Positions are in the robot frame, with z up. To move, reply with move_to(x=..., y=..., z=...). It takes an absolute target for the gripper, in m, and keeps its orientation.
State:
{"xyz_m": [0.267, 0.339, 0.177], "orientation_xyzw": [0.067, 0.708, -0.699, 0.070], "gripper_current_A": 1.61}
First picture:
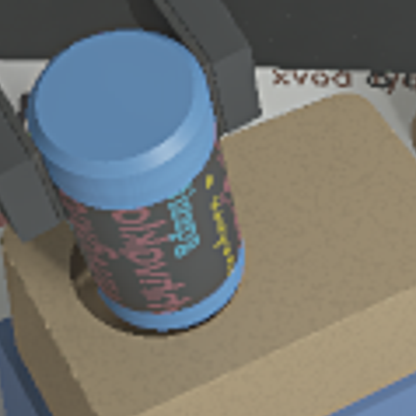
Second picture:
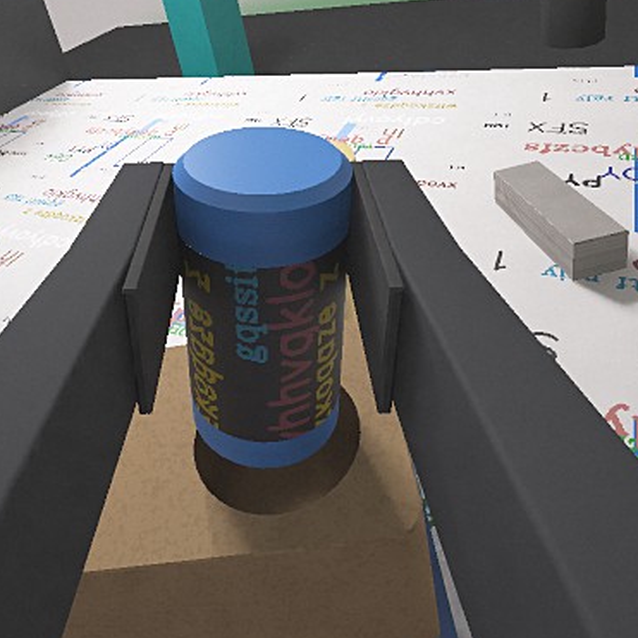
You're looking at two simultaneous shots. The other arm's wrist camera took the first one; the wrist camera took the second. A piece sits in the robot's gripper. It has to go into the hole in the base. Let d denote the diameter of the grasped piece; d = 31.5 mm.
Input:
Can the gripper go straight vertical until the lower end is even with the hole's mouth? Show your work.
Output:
Now at [0.267, 0.339, 0.177]
Move by [0.000, 0.000, -0.003]
x: 0.267 + 0.000 = 0.267
y: 0.339 + 0.000 = 0.339
z: 0.177 - 0.003 = 0.174
Answer: move_to(x=0.267, y=0.339, z=0.174)
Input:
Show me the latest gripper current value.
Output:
1.61 A
